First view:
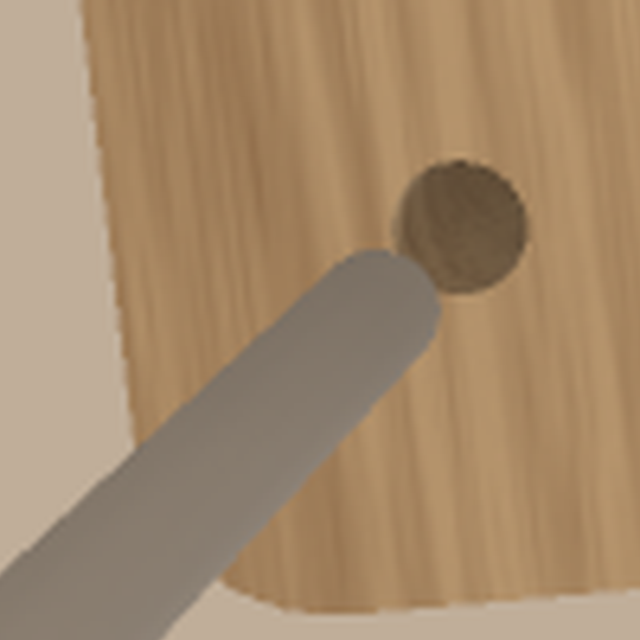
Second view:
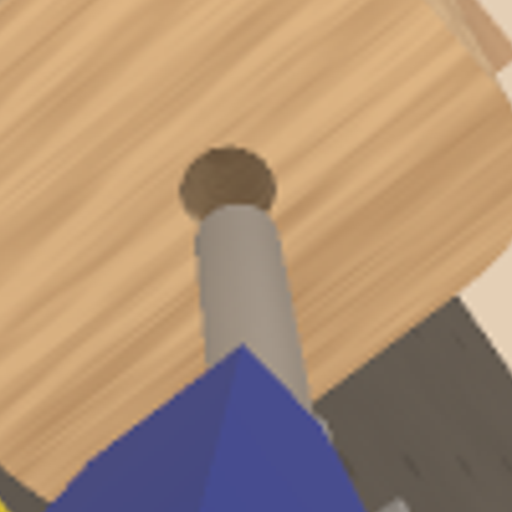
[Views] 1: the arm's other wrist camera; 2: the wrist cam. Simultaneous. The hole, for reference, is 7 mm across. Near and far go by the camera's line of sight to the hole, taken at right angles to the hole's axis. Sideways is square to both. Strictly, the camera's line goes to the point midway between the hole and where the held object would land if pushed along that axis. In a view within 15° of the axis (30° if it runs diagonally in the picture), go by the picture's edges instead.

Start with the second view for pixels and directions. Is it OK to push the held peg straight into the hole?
Yes. It's lined up and straight, so push it straight in.
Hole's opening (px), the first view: (459,227)
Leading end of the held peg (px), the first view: (378,309)
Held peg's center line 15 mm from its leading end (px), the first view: (208,480)
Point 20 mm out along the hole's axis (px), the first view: (260,425)
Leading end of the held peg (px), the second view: (237,243)
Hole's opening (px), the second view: (227,191)
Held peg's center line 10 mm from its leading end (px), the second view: (246,309)
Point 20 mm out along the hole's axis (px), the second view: (244,317)
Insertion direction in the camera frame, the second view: [-0.04, -0.38, 0.92]
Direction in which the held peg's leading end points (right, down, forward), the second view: [-0.04, -0.38, 0.92]
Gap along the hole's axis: 8.9 mm
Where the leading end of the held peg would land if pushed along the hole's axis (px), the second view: (230,191)
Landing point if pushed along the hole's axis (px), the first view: (458,230)
